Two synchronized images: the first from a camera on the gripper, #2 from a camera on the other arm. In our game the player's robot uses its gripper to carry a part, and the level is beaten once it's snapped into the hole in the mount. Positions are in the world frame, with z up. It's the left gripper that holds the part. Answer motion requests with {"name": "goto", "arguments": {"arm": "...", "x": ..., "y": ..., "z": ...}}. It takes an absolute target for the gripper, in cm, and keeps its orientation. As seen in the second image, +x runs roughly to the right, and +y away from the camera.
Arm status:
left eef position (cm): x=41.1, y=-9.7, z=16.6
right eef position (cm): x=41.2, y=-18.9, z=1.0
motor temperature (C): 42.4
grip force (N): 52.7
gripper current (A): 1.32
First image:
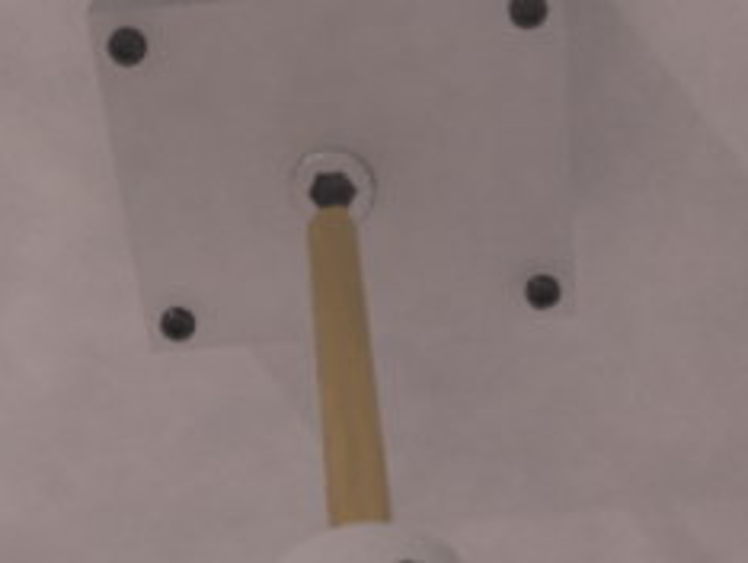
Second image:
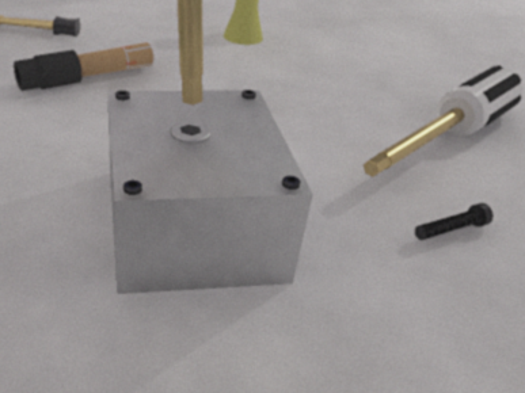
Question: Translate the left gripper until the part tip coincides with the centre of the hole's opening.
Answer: {"name": "goto", "arguments": {"arm": "left", "x": 41.1, "y": -9.7, "z": 15.5}}
